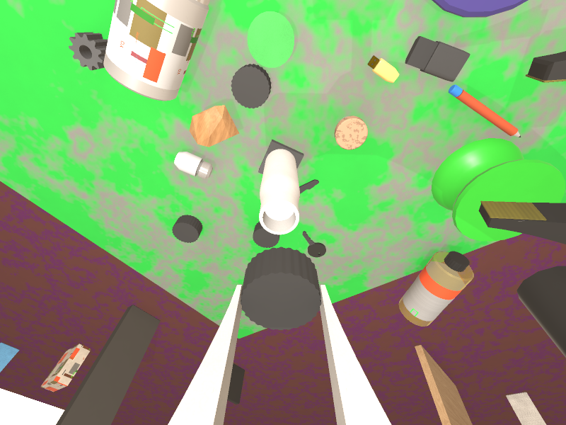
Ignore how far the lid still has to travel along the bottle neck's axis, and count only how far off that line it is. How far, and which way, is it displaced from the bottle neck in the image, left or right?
1.7 mm right
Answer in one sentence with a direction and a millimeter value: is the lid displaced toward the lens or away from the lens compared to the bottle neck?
It is displaced 2.3 mm toward the lens.
